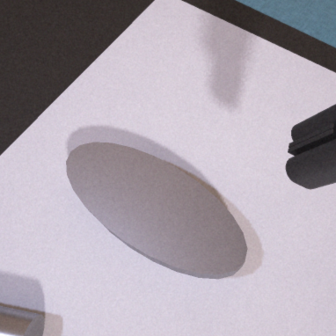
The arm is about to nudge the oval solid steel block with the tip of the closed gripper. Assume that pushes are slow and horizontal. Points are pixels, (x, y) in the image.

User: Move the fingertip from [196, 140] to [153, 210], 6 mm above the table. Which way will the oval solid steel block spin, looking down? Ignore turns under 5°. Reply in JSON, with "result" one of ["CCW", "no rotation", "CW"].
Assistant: {"result": "no rotation"}
